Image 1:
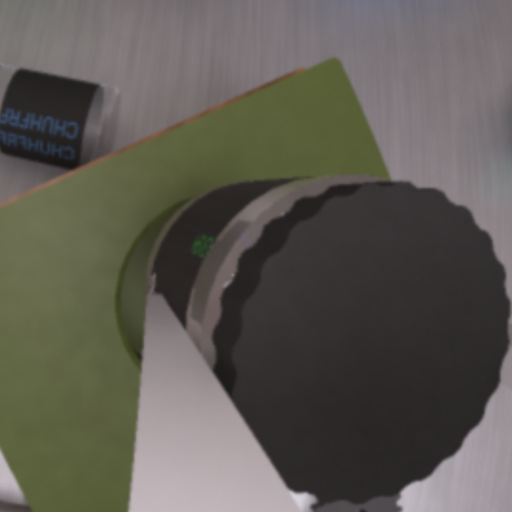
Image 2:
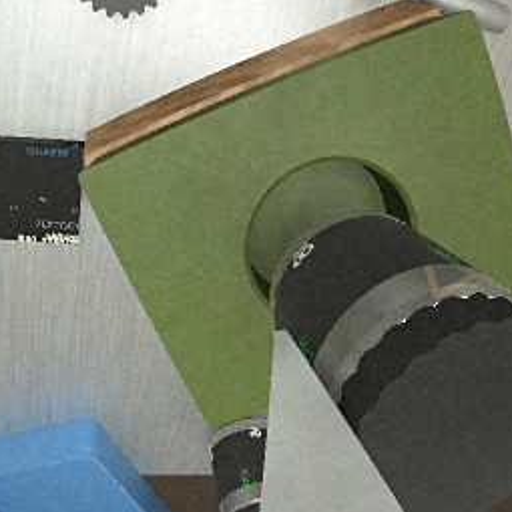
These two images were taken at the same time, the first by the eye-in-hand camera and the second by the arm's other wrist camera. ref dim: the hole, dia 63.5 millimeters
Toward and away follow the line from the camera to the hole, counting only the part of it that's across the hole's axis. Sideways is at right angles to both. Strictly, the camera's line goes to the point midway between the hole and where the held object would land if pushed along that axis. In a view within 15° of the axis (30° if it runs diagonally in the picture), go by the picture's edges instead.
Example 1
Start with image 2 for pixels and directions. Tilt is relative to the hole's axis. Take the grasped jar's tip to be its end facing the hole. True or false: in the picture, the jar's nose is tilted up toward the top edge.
False
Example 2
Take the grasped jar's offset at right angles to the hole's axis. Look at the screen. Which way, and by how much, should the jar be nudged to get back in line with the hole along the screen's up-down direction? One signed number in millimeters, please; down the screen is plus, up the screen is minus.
-7.7 mm
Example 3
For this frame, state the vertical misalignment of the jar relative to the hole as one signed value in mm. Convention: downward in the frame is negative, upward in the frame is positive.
-7.7 mm
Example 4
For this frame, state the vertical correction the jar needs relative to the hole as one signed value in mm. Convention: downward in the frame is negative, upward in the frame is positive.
+7.7 mm
